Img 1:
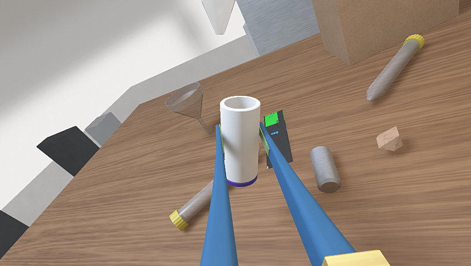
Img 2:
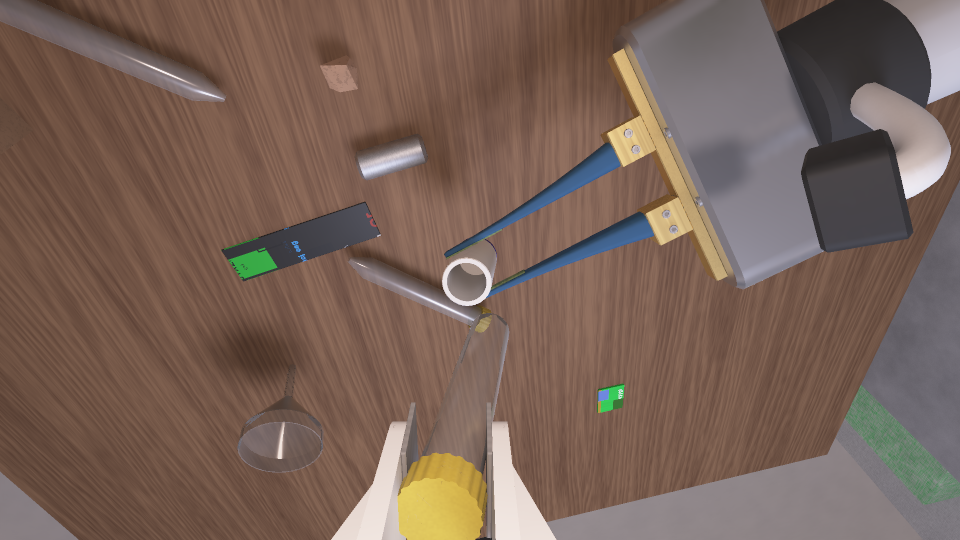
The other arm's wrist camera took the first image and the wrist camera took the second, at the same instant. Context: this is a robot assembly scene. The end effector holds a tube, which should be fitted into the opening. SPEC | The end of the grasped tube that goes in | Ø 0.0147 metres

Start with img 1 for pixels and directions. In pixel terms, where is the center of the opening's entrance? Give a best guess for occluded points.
(240, 102)
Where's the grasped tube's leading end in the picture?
(220, 34)
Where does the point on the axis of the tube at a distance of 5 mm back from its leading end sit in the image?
(219, 22)
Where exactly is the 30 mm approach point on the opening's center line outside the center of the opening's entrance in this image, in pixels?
(240, 48)
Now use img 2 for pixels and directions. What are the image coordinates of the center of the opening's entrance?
(466, 282)
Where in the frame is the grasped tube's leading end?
(493, 318)
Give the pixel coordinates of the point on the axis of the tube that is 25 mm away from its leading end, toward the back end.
(486, 344)
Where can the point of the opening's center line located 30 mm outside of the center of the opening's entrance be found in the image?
(459, 301)
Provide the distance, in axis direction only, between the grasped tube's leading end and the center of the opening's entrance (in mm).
37.9
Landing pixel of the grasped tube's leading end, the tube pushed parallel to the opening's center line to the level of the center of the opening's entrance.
(497, 291)
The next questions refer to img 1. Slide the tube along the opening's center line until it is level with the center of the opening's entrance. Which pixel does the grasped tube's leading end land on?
(223, 111)
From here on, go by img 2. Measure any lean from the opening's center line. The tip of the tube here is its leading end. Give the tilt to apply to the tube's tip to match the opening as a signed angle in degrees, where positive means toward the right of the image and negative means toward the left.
-2°
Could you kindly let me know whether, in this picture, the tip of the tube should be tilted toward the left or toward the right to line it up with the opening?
The tip should be tilted toward the left.
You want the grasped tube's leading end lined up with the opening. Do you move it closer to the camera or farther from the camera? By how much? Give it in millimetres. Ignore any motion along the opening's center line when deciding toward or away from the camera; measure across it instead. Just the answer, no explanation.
0.5 mm closer
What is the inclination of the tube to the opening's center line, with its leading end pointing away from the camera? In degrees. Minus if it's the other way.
-2
